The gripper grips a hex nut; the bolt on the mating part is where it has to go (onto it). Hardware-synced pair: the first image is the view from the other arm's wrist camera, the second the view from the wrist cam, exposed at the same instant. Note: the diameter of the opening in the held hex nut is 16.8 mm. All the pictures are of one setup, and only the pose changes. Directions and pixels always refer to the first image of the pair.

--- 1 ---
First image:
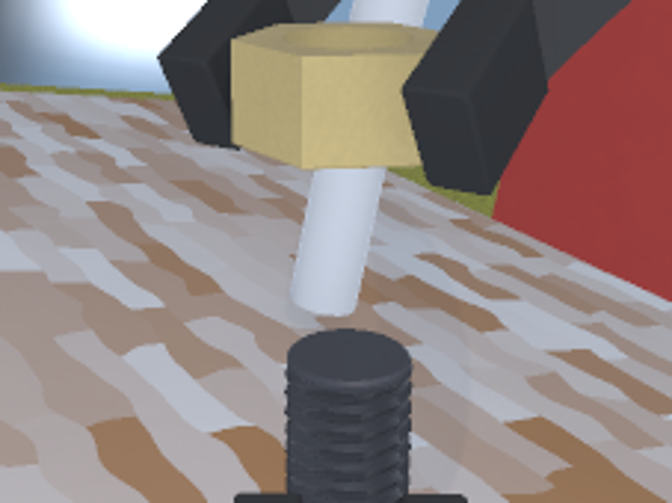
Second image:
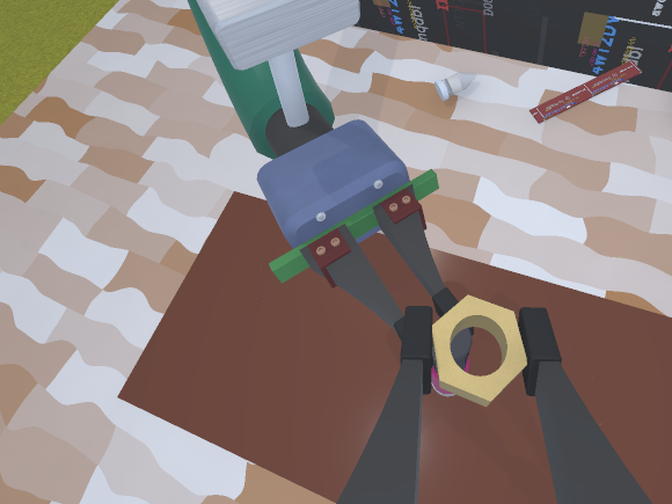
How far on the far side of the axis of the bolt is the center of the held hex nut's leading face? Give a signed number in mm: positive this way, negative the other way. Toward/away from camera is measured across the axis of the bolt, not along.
12.4
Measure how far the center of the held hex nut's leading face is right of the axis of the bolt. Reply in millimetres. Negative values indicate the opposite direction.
-0.5
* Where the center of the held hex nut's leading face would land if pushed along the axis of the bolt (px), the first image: (344, 312)
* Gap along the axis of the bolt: 23.8 mm

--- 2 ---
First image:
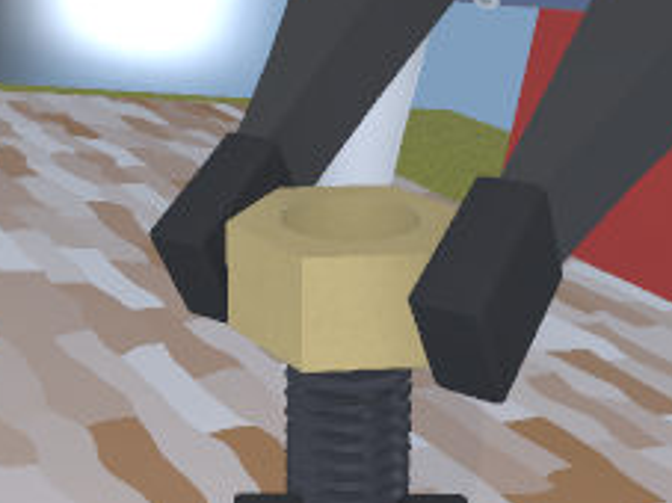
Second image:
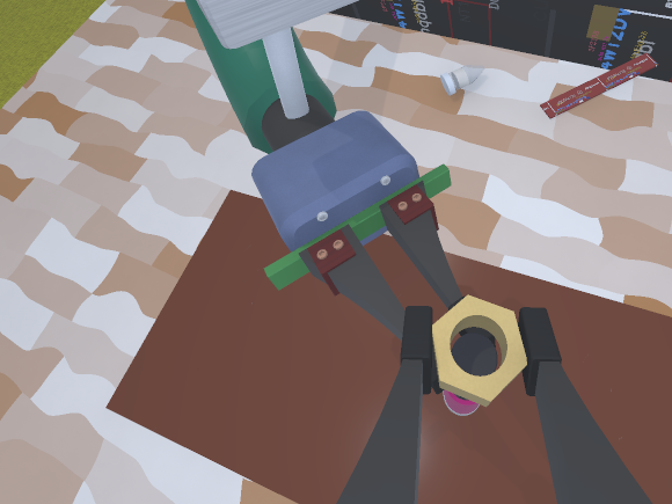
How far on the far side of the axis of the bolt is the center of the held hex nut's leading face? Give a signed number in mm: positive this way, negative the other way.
0.0
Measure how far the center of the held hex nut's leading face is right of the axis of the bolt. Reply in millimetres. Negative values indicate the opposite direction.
0.0
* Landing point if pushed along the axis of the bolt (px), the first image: (348, 353)
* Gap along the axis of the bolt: 4.1 mm

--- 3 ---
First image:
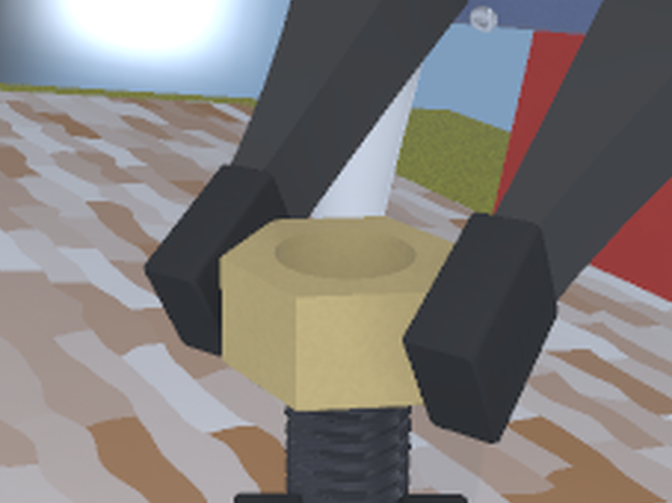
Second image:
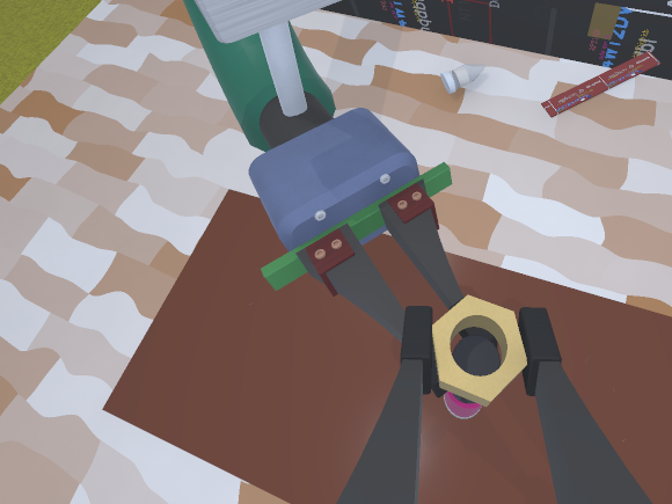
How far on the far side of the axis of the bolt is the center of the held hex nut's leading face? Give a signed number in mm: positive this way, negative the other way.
-1.5
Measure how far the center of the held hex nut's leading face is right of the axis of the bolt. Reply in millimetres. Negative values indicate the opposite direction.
-0.6
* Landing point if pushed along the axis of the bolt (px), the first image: (343, 358)
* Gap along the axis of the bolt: 0.2 mm

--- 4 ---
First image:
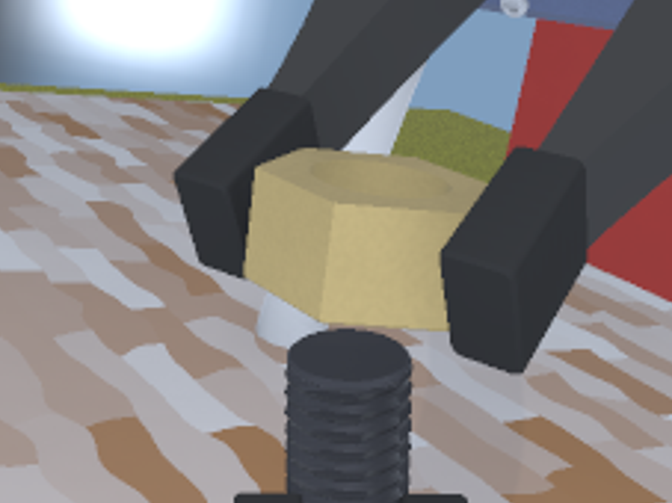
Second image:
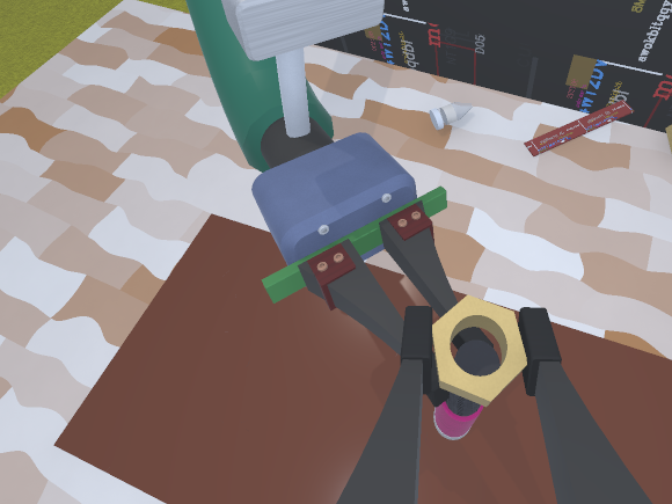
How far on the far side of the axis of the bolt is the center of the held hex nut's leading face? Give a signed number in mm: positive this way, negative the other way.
-1.0
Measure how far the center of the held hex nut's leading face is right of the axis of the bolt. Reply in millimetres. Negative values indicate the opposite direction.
1.9
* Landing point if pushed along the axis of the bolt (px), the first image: (364, 357)
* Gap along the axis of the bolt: 9.2 mm

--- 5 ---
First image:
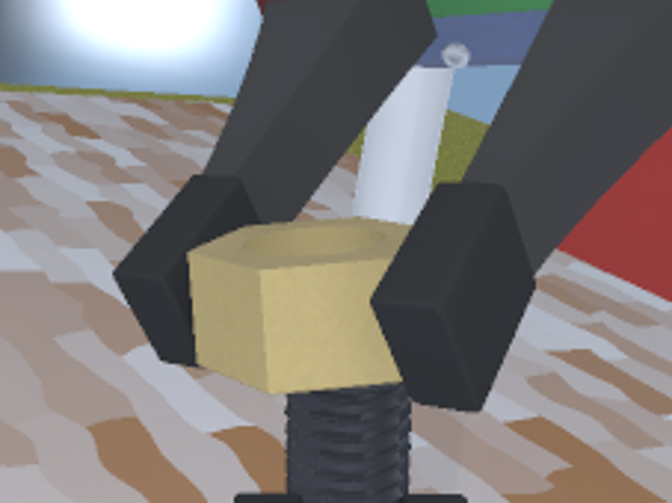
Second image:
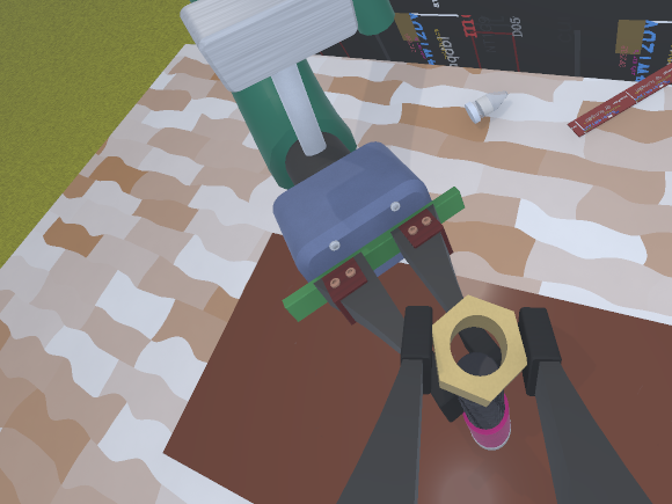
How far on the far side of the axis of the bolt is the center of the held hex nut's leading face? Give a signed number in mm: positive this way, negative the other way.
-5.3
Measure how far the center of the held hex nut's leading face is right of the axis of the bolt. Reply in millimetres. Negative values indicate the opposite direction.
-3.2
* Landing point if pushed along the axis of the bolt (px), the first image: (322, 372)
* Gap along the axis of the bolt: 2.5 mm

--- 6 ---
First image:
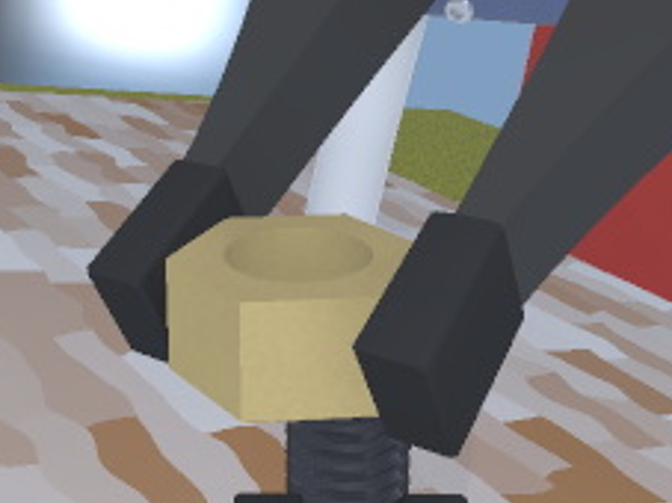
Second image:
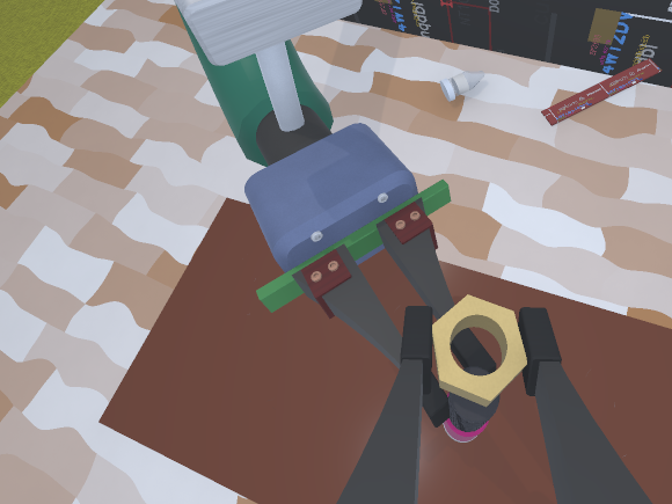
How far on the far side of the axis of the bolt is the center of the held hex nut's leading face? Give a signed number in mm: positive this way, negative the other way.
-8.8
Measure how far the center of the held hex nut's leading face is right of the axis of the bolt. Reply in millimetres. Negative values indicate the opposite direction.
-6.0
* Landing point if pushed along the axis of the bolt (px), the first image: (298, 386)
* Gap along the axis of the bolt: 2.8 mm
